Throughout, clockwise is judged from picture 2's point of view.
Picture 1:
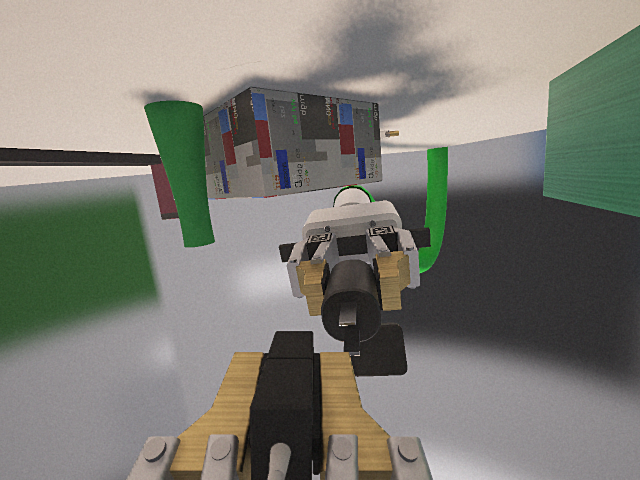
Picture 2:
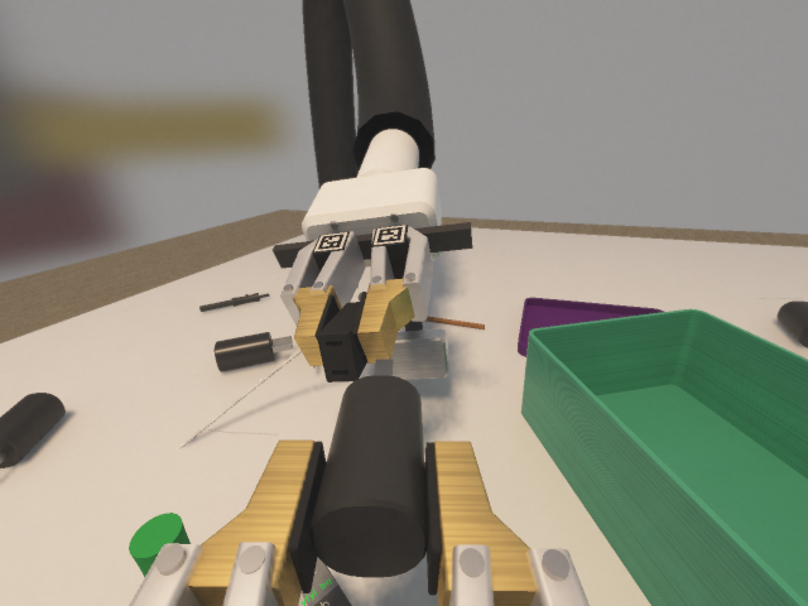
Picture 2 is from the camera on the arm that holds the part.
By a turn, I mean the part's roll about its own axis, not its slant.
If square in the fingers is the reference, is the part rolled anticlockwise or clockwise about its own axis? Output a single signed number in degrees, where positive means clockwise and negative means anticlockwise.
0
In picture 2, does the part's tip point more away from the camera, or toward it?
away
